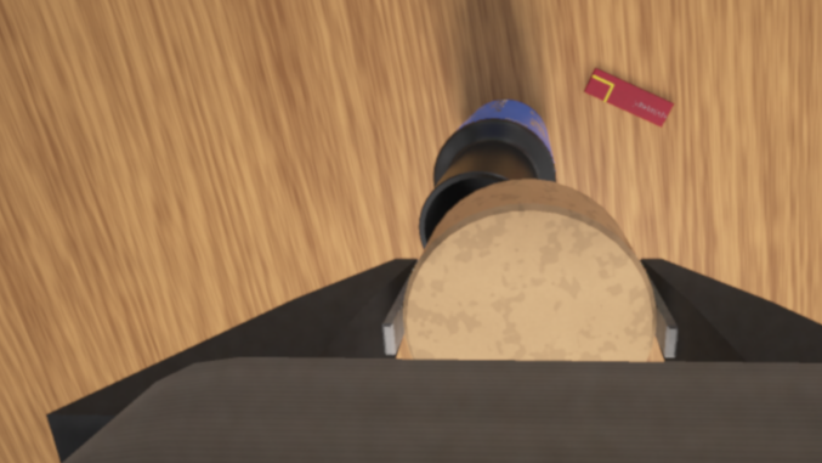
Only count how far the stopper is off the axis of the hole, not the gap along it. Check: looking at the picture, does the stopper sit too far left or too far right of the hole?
Too far right
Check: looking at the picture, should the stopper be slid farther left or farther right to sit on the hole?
Farther left
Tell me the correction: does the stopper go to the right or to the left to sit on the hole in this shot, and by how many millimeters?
To the left, 14 millimeters
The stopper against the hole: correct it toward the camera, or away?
away
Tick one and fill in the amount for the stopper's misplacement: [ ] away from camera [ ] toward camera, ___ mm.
Toward camera, 5 mm
